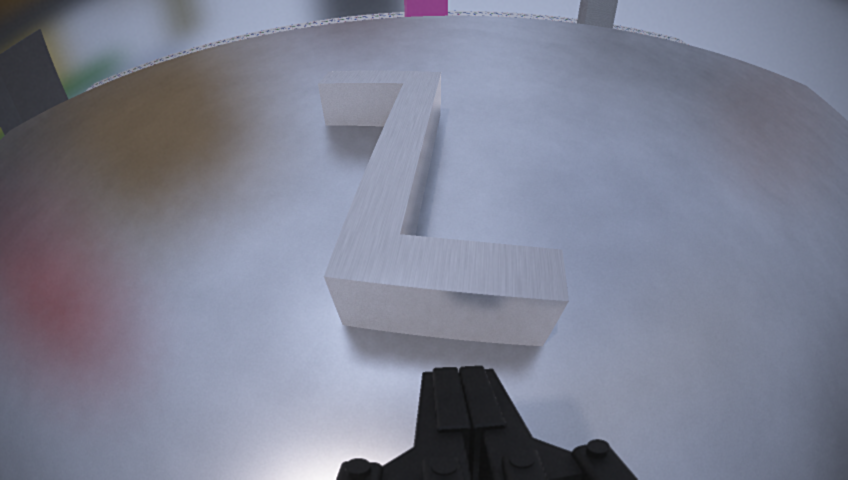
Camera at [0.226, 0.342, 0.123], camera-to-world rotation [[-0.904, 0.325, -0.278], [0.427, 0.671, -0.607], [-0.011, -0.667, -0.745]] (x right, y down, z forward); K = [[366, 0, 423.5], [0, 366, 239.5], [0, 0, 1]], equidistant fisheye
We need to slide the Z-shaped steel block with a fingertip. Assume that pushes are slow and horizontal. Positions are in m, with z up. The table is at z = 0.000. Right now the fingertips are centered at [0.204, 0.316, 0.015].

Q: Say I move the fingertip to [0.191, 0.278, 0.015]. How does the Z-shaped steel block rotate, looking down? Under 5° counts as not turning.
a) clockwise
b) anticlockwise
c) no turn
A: c

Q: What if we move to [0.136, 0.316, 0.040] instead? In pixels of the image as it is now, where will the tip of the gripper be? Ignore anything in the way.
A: [645, 266]

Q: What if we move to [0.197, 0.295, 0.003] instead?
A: [444, 349]

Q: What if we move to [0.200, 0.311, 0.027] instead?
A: [463, 363]

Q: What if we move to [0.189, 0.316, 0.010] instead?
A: [495, 383]

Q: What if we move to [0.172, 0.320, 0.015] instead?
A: [549, 361]
